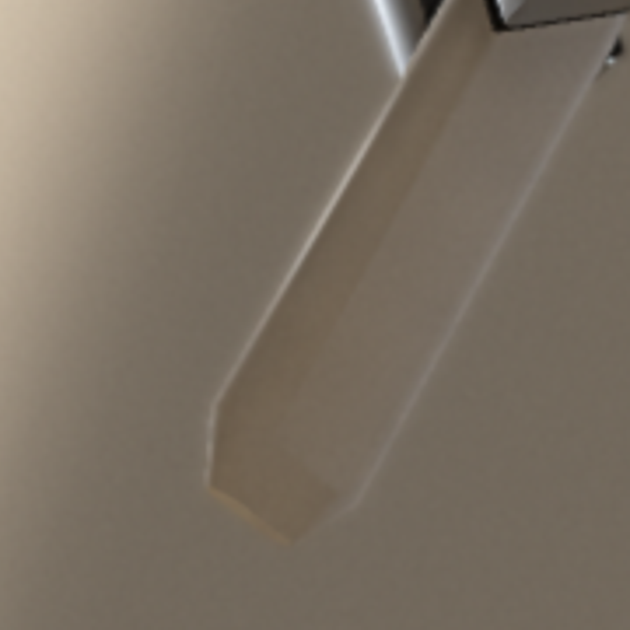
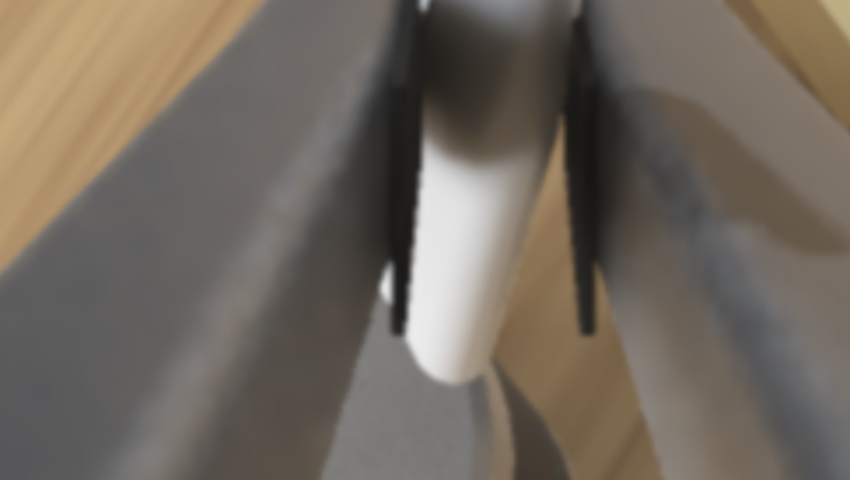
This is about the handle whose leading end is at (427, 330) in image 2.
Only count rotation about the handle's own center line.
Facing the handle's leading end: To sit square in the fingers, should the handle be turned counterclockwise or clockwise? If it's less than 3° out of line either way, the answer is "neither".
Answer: Counterclockwise
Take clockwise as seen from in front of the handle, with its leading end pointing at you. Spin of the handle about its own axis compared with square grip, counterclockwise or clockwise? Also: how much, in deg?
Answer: Clockwise, 28°
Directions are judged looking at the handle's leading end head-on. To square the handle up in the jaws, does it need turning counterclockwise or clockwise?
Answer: Counterclockwise
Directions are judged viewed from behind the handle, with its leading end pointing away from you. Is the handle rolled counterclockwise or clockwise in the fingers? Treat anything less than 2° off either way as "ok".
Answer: Counterclockwise
